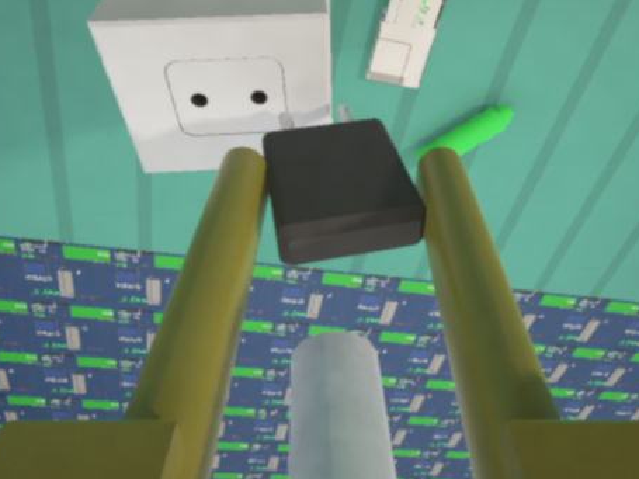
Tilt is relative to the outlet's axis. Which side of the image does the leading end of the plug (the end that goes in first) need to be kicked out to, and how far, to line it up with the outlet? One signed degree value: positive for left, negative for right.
-7.0°
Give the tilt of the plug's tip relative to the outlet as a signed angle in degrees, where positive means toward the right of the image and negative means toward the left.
-7.0°
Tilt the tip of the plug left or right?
Right
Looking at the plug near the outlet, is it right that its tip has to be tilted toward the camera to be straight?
Yes
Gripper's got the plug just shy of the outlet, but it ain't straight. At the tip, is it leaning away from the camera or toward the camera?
Away
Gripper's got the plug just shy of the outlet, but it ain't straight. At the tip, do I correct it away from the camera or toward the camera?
Toward
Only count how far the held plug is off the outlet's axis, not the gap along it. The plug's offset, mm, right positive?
27.3 mm
